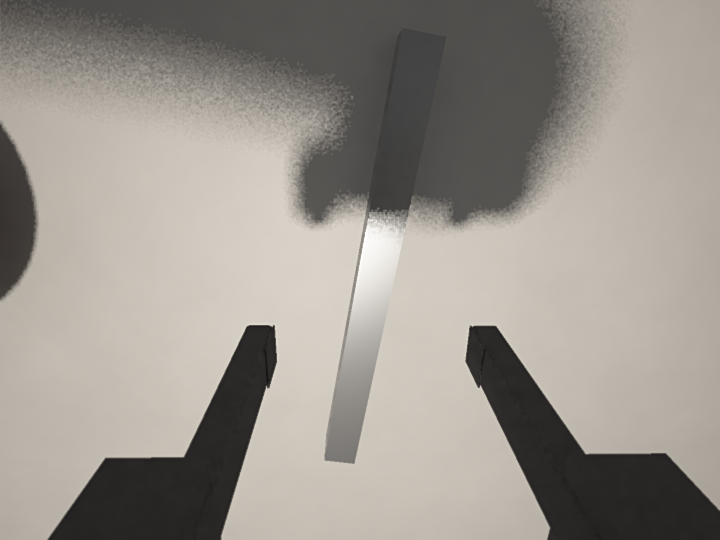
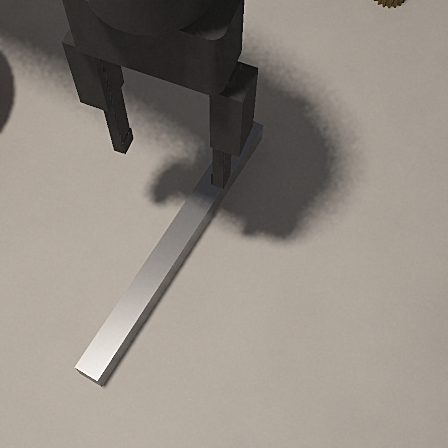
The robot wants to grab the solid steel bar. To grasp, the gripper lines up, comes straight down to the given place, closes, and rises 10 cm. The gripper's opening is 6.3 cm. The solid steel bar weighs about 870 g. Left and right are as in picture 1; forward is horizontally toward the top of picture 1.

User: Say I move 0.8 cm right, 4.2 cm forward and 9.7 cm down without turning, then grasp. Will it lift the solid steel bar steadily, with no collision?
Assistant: No.

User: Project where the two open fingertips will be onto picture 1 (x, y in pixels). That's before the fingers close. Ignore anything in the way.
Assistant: (318, 173) and (440, 174)

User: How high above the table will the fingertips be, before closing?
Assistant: 1.4 cm
